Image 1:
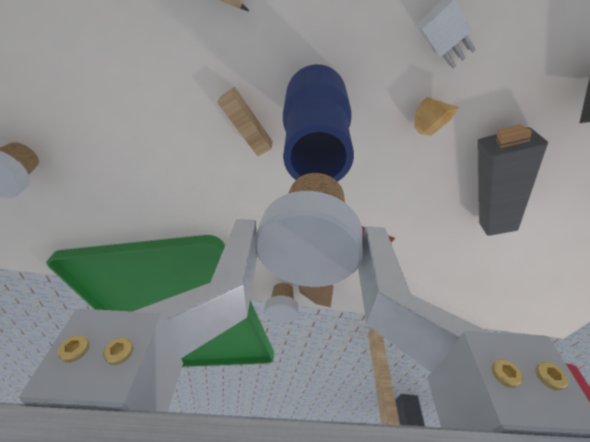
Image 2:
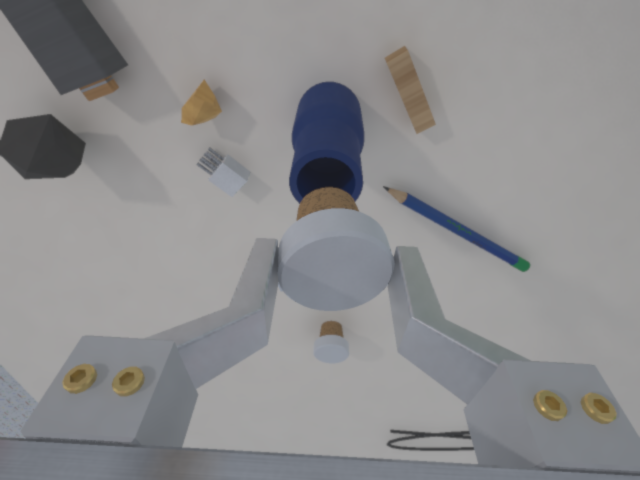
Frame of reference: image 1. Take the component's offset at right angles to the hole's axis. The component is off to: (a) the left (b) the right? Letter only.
a

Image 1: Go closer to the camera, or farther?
Closer.

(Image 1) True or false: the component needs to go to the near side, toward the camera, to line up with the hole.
True

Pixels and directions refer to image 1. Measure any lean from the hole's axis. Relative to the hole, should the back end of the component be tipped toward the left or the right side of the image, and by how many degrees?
Toward the right side, 6 degrees
